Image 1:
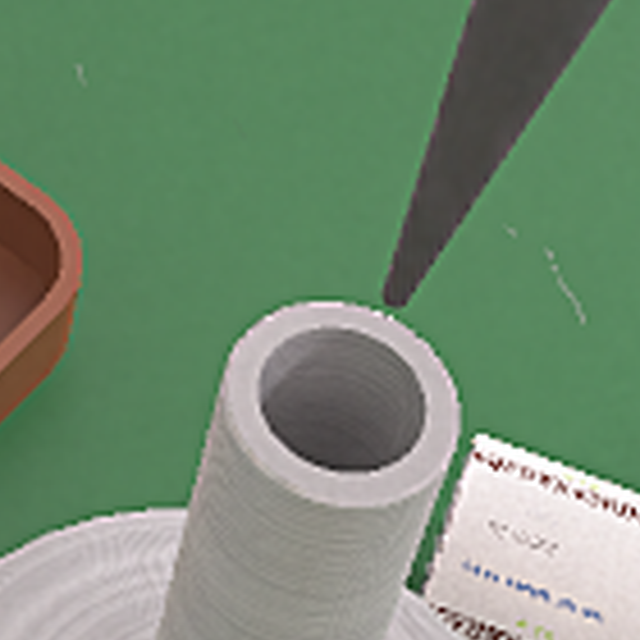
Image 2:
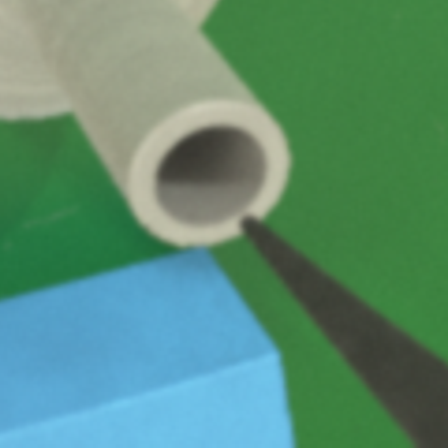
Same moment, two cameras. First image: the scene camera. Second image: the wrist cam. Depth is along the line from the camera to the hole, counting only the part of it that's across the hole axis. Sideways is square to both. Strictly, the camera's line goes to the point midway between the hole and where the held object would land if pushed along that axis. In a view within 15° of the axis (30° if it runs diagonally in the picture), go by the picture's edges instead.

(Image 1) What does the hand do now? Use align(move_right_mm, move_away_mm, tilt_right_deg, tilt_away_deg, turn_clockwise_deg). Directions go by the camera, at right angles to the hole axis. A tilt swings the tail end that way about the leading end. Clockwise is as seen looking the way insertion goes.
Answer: align(-1.4, -1.6, -4, 3, 0)
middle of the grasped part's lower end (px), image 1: (394, 296)
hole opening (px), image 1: (341, 399)
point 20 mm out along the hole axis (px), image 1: (388, 249)
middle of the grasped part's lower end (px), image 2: (247, 222)
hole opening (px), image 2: (211, 176)
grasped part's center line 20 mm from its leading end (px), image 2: (347, 321)
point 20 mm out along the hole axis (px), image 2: (285, 276)
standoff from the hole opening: 12.5 mm
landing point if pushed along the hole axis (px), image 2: (203, 162)
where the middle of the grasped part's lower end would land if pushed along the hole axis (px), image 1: (365, 388)
